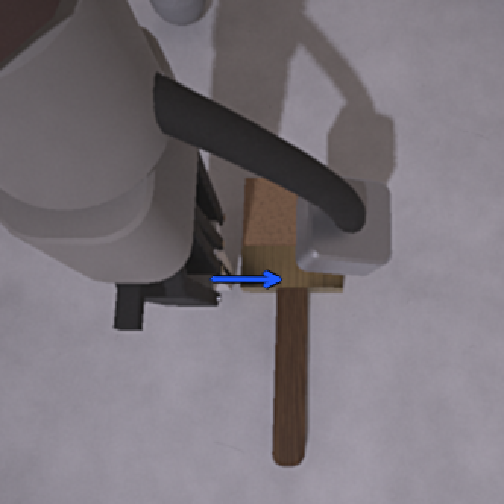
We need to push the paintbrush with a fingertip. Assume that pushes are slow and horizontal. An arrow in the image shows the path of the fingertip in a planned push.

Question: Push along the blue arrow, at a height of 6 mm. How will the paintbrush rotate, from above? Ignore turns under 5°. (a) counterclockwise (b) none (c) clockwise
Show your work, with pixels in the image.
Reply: The push goes from [213, 279] to [277, 279].
In the image, it goes mostly right.
The center of mass is at [292, 280].
The push's line passes through the center of mass.
Pushing right, through the center of mass, slides it with almost no turn.
Answer: b
